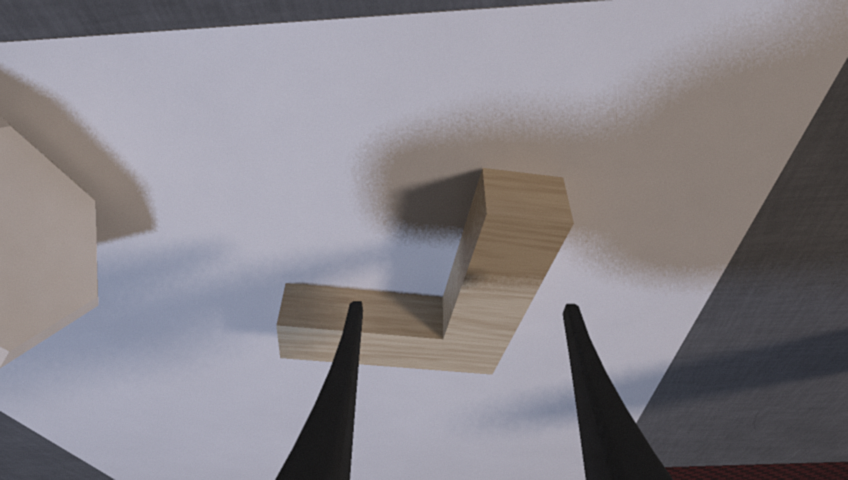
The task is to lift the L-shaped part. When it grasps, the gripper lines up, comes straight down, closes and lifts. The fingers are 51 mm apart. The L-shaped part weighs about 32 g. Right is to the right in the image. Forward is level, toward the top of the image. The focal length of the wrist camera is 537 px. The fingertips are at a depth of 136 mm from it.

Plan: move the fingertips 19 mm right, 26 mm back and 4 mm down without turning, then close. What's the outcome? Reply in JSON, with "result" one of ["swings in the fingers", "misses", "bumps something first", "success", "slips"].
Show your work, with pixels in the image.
Open fingertips: (434, 345) and (607, 347)
Their height above the table: 30 mm
Way in: clear.
Between the pads: nothing. They close 13 mm short of it.
Answer: {"result": "misses"}
